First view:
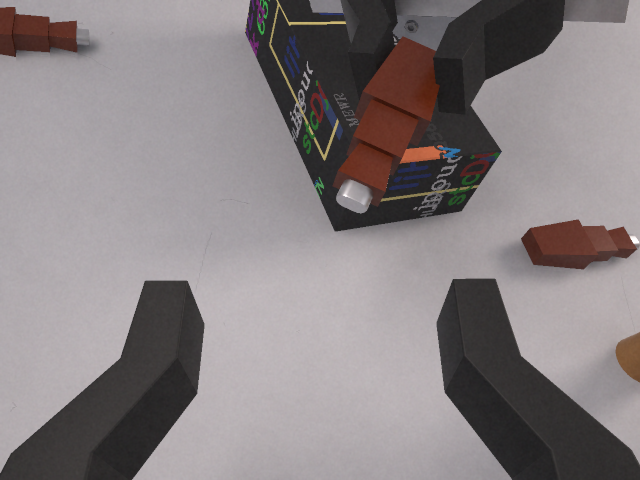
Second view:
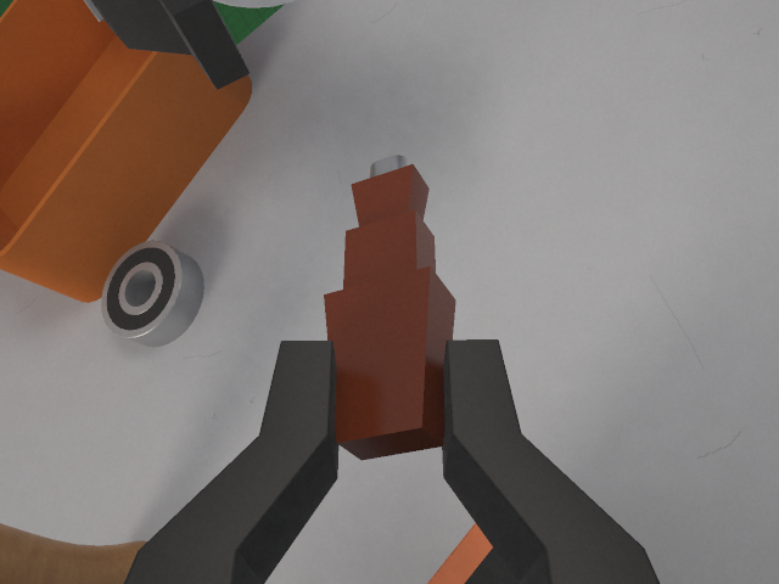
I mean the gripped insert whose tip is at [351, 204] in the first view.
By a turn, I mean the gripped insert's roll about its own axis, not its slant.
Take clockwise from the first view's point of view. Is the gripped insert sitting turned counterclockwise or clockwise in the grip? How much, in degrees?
25.4 degrees clockwise
